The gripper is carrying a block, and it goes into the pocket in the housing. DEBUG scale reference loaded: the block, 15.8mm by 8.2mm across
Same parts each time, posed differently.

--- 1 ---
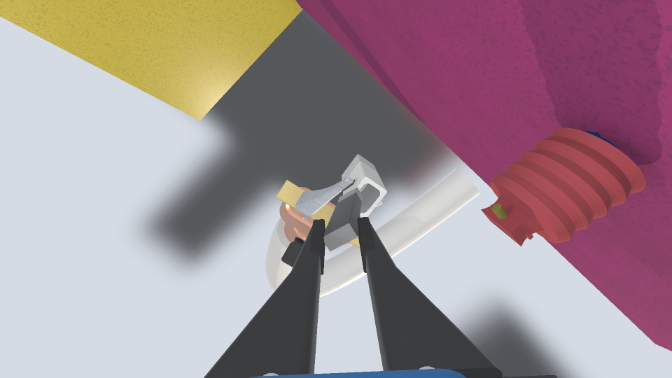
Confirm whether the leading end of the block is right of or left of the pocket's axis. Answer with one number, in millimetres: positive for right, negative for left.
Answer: -10.3
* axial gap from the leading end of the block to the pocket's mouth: 1.1 mm

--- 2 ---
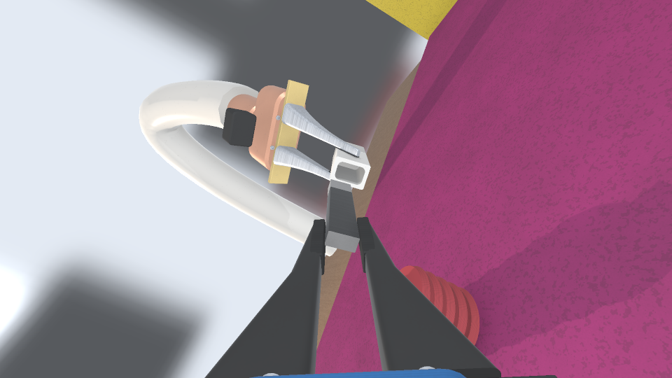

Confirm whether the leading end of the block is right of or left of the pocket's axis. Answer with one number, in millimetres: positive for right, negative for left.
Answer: -8.5

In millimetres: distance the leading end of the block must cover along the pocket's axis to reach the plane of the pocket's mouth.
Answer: Can't tell exactly at this size: probably 0 to 25 mm. A closer look would help.

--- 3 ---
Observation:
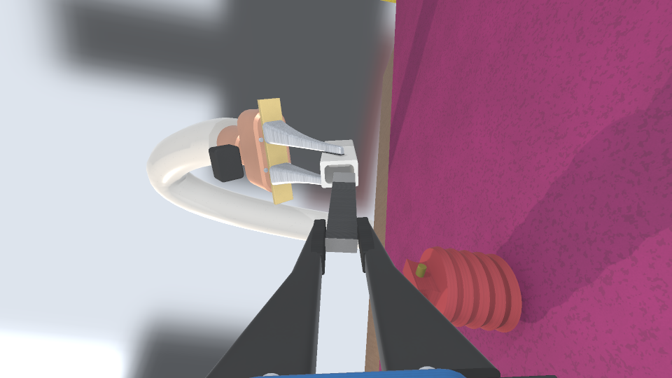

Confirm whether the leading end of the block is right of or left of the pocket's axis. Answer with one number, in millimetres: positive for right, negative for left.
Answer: 3.6

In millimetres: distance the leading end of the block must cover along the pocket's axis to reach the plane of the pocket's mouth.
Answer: Can't tell exactly at this size: probably 0 to 15 mm. A closer look would help.

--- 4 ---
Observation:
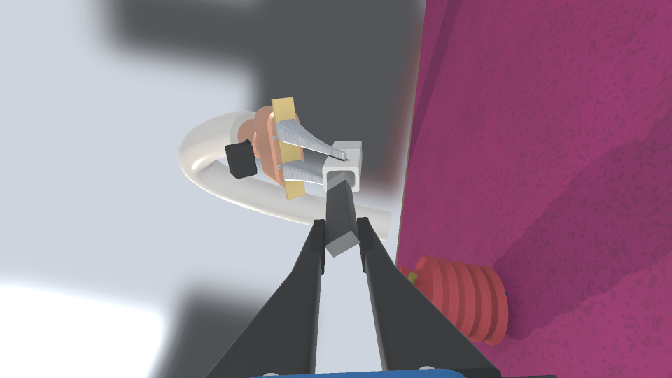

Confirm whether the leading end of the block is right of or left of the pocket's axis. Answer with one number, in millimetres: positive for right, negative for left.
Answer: -1.5
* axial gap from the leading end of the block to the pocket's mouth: 14.2 mm

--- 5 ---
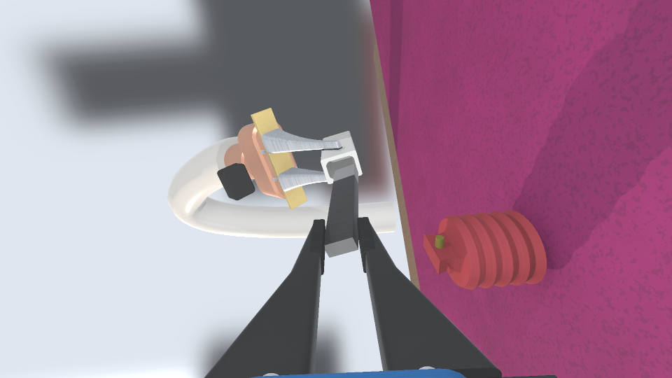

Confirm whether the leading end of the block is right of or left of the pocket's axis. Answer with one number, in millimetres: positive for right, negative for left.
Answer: 3.4

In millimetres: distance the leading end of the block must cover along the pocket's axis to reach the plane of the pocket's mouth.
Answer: Can't tell exactly at this size: probably 0 to 23 mm. A closer look would help.

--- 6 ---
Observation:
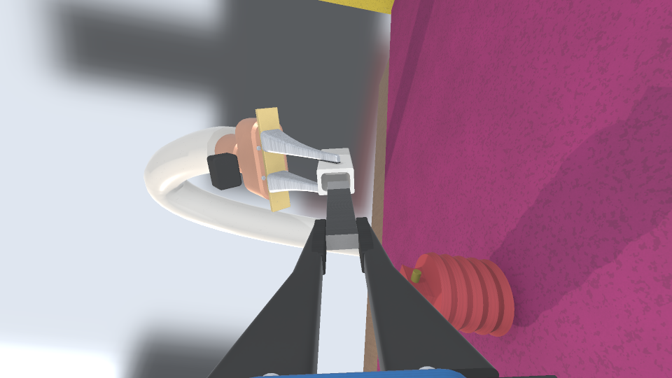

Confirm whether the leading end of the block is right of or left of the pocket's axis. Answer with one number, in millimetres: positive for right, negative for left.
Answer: 1.9

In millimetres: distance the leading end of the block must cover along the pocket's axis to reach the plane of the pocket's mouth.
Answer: Can't tell exactly at this size: probably 0 to 17 mm. A closer look would help.

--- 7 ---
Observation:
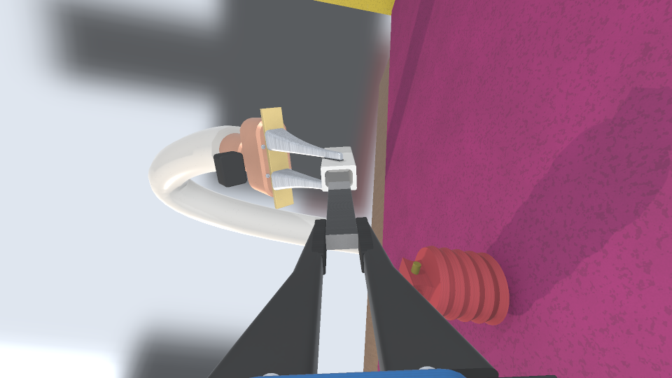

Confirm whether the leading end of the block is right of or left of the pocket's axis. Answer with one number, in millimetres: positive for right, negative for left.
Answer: 0.0

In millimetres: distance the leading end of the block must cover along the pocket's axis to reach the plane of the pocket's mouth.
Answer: Can't tell exactly at this size: probably 2 to 28 mm. A closer look would help.

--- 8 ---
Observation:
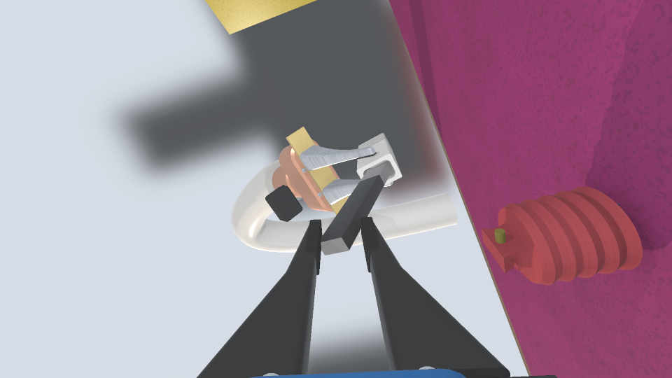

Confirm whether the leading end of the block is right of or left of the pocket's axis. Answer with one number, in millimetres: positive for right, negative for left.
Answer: -0.1
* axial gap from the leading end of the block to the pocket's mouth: 13.4 mm
